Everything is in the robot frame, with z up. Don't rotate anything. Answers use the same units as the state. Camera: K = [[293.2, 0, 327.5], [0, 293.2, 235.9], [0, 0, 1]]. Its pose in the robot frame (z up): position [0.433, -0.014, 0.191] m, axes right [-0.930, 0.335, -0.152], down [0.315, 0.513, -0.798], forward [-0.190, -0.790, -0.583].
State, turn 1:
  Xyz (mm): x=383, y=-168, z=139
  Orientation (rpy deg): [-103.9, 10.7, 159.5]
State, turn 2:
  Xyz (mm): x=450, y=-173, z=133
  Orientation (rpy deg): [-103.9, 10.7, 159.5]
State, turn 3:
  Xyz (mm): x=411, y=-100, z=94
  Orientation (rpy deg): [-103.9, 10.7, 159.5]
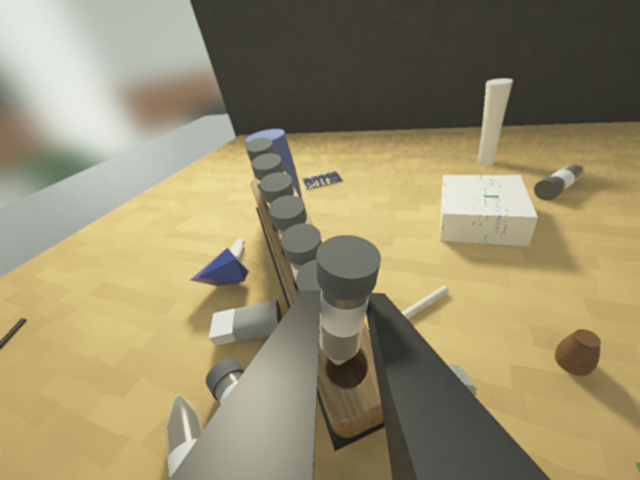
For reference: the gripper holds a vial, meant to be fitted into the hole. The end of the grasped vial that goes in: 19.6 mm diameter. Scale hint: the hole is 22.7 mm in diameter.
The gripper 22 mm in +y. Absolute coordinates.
x=411, y=-78, z=94
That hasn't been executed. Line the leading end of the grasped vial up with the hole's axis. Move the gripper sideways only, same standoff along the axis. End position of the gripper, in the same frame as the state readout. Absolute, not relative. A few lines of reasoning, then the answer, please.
Now at x=411, y=-100, z=94
Move by x=-4, y=2, z=0
x: 411 - 4 = 407
y: -100 + 2 = -98
z: 94 + 0 = 94
Answer: x=407, y=-98, z=94
